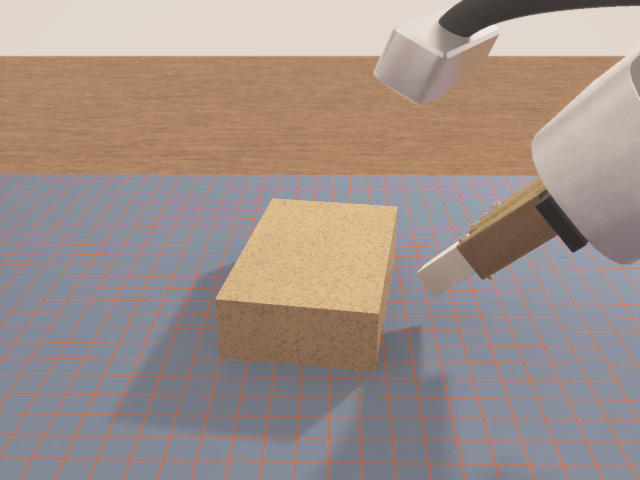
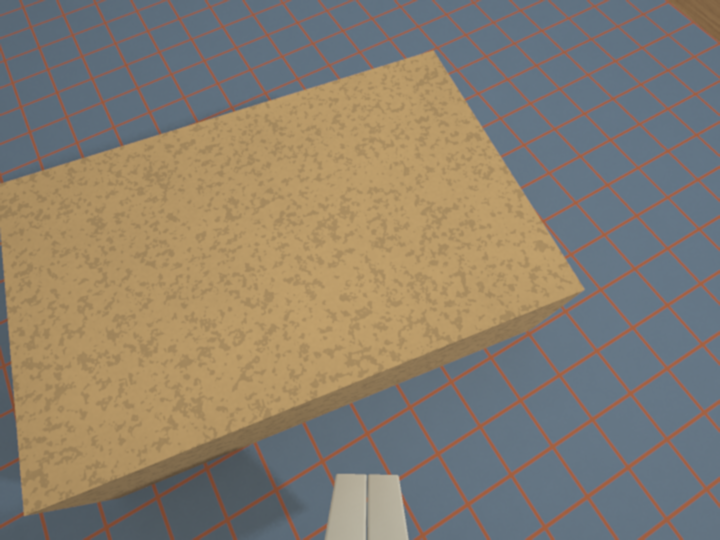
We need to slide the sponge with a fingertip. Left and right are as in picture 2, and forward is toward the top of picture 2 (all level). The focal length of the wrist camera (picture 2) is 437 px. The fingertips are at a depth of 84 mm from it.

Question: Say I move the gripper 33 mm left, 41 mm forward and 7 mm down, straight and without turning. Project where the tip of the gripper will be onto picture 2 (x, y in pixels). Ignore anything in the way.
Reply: [229, 311]

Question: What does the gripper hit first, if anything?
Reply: The sponge
